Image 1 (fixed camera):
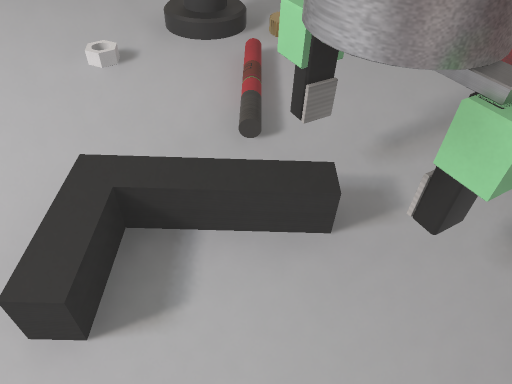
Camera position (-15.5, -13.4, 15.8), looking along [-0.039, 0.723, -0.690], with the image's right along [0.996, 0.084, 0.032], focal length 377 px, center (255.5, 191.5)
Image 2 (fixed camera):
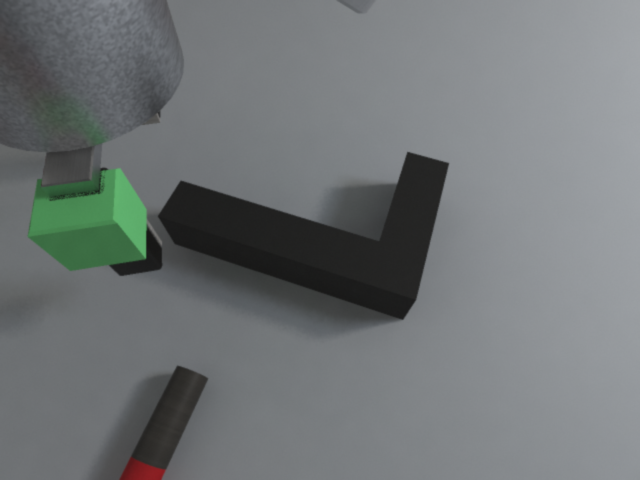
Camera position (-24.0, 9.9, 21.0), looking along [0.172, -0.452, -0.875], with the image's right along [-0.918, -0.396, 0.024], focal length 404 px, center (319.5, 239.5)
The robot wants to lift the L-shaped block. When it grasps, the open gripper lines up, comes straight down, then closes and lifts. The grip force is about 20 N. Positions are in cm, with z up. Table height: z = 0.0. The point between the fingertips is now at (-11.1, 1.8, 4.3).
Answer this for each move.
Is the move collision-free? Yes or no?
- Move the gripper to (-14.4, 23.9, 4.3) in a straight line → Yes
